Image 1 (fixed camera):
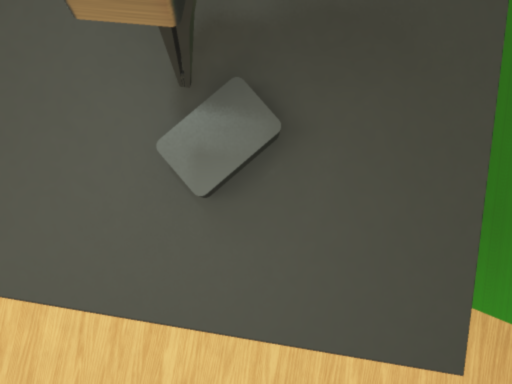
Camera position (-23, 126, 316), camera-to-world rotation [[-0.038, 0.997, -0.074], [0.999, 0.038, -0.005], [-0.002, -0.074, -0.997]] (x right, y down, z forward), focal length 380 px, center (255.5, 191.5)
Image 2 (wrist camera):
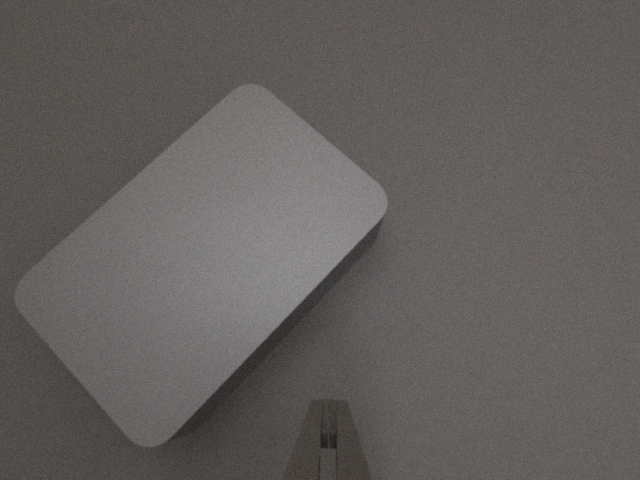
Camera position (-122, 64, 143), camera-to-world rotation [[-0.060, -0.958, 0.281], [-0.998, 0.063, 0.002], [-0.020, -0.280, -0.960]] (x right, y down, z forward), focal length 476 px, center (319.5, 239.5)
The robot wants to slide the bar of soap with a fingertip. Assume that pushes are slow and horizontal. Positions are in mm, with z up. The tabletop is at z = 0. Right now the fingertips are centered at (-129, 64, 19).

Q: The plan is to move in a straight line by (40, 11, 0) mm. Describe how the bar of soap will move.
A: It slides, and turns counterclockwise by about 20° (seen from above).
